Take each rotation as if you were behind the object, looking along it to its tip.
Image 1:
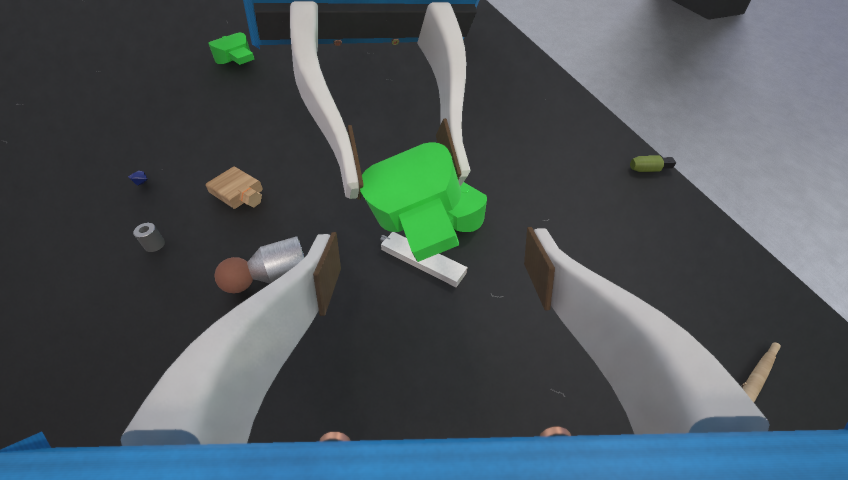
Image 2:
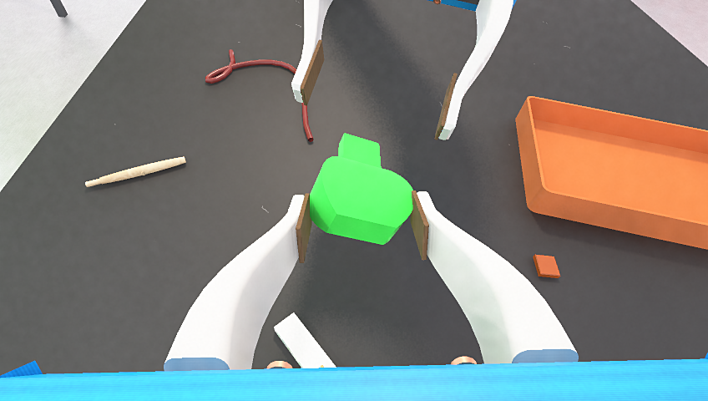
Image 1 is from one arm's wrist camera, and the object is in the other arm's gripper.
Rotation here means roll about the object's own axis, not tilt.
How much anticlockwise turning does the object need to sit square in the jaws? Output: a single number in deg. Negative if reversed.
22

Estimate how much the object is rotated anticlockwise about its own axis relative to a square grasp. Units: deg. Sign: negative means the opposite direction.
-22
